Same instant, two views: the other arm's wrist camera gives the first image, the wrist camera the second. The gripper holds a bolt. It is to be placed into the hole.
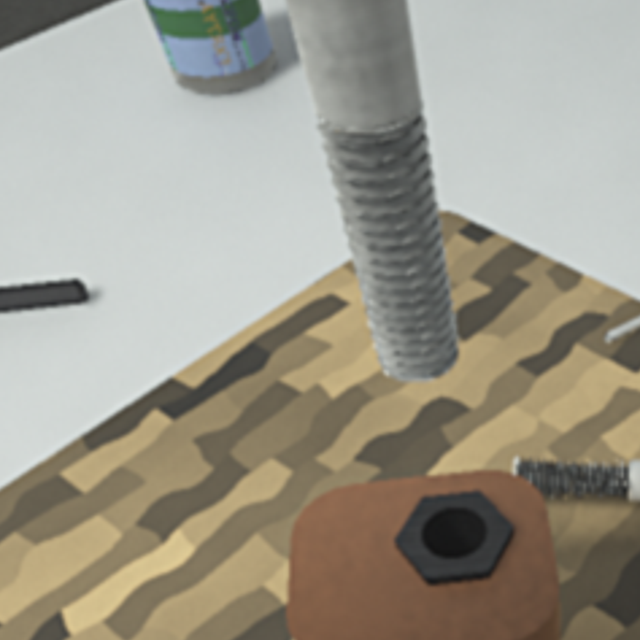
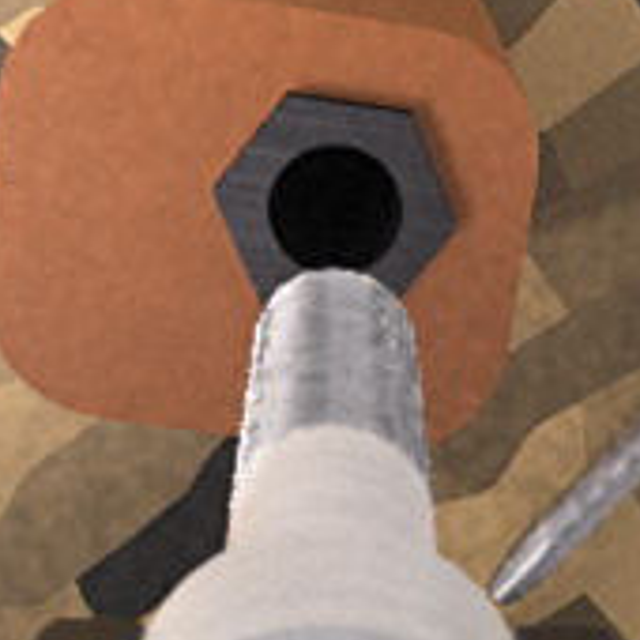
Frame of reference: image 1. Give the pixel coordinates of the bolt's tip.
(419, 356)
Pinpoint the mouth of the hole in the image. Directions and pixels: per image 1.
(454, 532)
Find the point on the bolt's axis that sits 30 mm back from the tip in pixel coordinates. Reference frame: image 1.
(375, 137)
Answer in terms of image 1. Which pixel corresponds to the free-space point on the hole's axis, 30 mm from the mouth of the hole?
(429, 413)
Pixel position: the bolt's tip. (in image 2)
(335, 344)
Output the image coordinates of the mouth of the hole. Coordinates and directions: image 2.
(335, 211)
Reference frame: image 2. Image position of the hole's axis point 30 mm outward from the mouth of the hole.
(332, 302)
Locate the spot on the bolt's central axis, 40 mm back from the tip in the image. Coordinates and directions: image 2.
(331, 564)
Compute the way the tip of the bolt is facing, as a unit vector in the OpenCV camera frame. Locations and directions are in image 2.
[-0.08, -0.37, 0.92]
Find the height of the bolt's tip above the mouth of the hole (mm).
41 mm
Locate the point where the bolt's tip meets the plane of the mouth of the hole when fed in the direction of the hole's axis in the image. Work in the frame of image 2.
(338, 211)
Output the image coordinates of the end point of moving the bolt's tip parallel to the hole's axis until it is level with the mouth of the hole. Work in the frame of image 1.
(455, 532)
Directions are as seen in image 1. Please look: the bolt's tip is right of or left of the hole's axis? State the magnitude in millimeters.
0 mm
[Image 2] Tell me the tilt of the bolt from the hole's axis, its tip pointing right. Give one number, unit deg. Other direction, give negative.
-0.1
